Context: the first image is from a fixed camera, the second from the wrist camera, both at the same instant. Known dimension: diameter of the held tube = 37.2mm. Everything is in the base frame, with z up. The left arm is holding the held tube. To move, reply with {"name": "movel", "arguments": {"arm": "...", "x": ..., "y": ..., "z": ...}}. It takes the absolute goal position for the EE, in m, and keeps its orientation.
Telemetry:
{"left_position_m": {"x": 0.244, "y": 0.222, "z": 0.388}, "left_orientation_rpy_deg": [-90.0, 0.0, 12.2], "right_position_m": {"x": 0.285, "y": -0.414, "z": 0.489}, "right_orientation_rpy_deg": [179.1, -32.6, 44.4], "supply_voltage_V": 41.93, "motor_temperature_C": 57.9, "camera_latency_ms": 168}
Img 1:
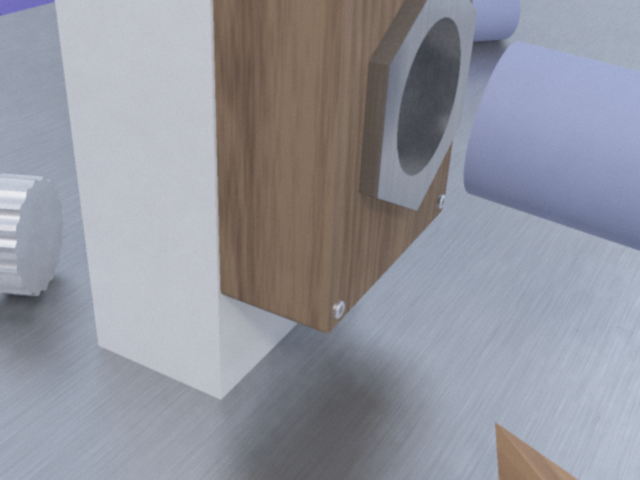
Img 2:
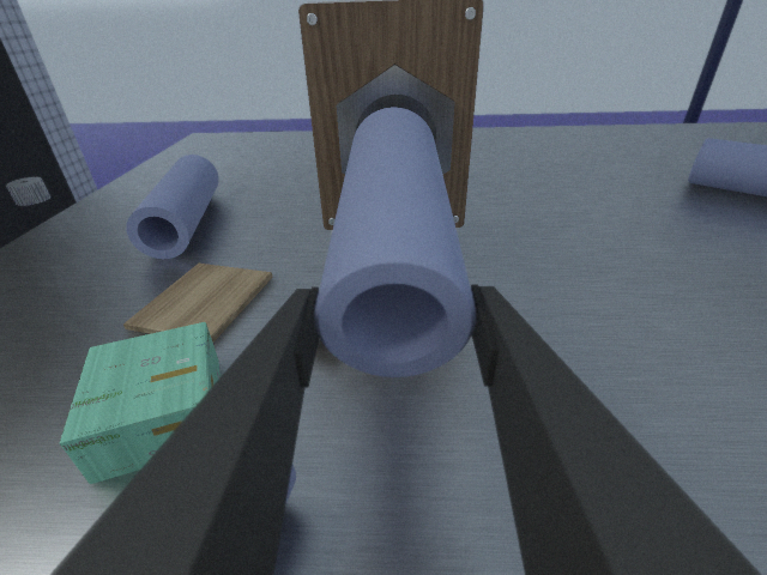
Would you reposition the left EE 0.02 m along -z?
{"name": "movel", "arguments": {"arm": "left", "x": 0.244, "y": 0.222, "z": 0.368}}
